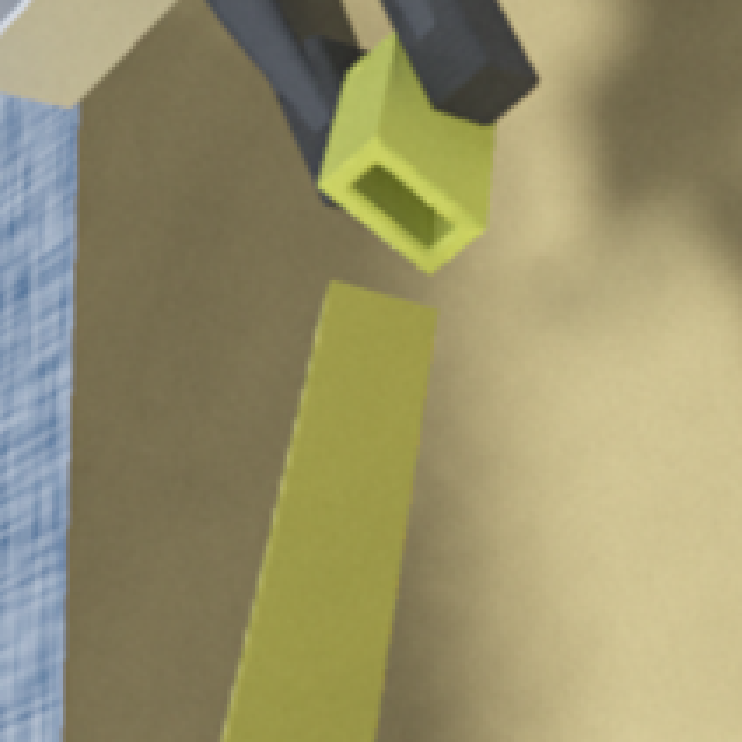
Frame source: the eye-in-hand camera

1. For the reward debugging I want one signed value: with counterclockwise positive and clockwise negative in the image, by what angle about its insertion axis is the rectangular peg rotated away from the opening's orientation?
27°
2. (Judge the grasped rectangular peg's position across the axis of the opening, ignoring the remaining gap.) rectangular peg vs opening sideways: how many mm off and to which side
0.6 mm, left
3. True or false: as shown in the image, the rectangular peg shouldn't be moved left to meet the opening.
True
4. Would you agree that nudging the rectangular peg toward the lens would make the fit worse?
No
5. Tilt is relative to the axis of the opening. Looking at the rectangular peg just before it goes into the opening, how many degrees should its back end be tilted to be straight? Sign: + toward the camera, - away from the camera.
+6°
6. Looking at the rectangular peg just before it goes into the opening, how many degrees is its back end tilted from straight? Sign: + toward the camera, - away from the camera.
-6°
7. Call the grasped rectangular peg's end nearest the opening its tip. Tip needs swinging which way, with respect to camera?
Away from the camera.
